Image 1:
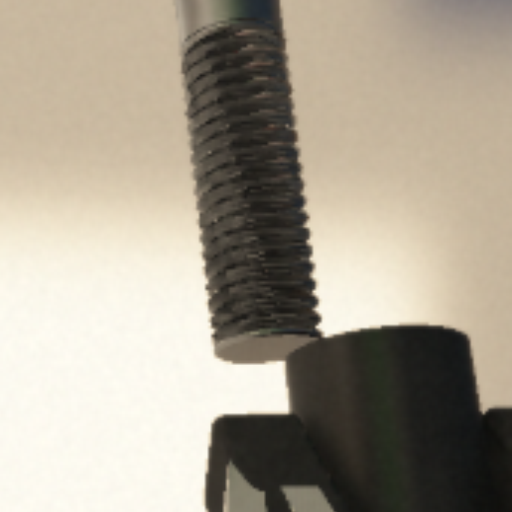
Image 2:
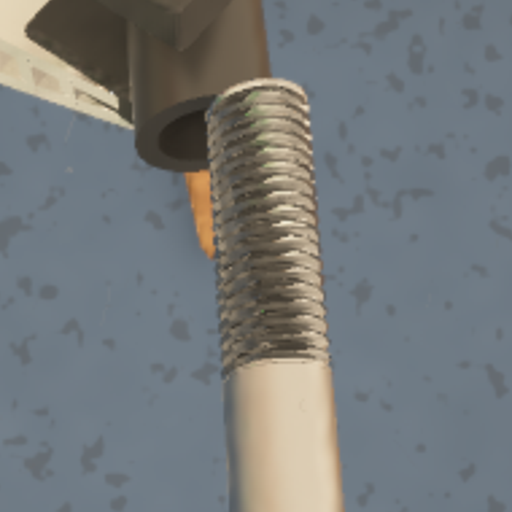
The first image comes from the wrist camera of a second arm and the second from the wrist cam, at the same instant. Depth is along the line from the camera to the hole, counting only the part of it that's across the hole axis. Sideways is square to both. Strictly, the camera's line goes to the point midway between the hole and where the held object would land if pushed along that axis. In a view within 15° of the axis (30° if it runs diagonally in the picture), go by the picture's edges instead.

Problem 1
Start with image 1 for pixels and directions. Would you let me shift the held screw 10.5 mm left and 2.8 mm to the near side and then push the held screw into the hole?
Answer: Not yet. That move goes the wrong way. Swing the held screw's tail end 2 degrees to the far side, pivoting on its tip. Move the held screw 10.5 mm right and 2.8 mm to the near side. Then guide it straight in.
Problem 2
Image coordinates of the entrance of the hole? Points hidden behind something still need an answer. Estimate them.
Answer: (375, 354)
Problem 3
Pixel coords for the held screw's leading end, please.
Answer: (268, 350)
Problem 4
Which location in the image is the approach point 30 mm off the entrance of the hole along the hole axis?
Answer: (338, 93)
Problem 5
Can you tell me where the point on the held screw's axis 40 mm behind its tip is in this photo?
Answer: (228, 17)
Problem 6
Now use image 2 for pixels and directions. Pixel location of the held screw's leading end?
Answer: (256, 106)
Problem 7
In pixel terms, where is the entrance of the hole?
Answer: (205, 135)
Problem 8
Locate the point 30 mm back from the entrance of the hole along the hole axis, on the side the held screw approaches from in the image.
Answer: (226, 345)
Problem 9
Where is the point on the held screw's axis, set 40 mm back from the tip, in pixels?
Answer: (278, 412)
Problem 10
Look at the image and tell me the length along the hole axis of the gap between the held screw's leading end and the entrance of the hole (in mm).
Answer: 2.7 mm
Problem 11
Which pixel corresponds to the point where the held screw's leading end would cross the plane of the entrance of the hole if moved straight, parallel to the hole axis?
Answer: (253, 87)
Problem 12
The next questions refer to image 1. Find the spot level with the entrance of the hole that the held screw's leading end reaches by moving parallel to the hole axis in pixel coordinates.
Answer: (271, 374)
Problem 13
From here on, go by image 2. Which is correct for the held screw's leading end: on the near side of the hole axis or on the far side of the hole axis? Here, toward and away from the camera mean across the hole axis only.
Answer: Near side
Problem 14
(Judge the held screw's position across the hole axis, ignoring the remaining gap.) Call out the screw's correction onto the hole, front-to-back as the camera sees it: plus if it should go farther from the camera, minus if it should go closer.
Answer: +8.7 mm
